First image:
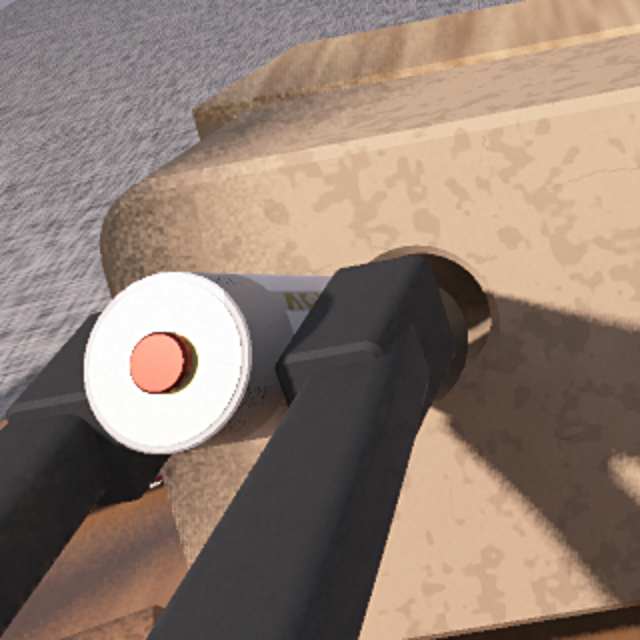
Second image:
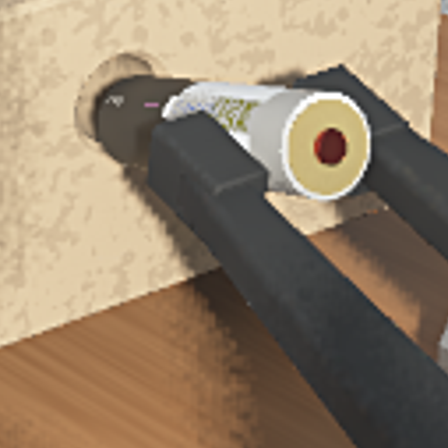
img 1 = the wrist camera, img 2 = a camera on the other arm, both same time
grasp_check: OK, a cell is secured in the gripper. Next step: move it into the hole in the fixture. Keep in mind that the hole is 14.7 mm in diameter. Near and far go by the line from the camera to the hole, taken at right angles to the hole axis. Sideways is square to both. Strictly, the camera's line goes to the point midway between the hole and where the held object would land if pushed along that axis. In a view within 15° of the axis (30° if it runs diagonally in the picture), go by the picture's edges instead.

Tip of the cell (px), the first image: (405, 345)
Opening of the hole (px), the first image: (421, 320)
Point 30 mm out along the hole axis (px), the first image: (322, 444)
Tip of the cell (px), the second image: (137, 121)
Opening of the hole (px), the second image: (122, 103)
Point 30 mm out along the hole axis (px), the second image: (234, 189)
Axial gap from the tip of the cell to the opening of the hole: 4.9 mm
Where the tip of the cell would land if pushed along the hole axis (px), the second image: (120, 108)
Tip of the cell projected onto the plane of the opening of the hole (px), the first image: (420, 327)
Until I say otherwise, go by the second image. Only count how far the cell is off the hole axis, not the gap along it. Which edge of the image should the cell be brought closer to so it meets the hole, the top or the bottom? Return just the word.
top
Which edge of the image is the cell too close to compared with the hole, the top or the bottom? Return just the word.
bottom
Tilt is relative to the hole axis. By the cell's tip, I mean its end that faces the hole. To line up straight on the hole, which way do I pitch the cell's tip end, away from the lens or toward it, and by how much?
Toward the lens, 16°
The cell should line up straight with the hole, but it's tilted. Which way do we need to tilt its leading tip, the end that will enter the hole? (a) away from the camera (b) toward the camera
b
